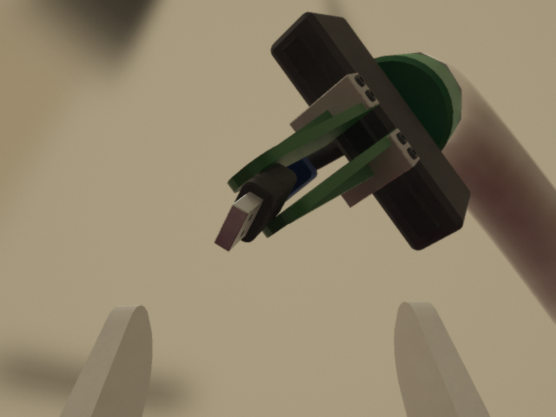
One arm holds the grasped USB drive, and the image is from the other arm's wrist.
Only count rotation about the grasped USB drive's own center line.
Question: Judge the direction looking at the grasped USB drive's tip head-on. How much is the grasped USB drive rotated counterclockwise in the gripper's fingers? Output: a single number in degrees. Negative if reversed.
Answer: 24
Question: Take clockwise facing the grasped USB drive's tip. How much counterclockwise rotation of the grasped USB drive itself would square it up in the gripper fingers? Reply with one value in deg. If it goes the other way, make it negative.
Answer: -24
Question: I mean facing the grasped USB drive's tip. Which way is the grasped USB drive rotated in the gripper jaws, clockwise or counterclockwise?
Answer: counterclockwise
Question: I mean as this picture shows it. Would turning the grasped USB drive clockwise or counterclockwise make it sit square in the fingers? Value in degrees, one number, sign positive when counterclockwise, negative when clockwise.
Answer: -24
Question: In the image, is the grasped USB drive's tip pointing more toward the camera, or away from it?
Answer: toward
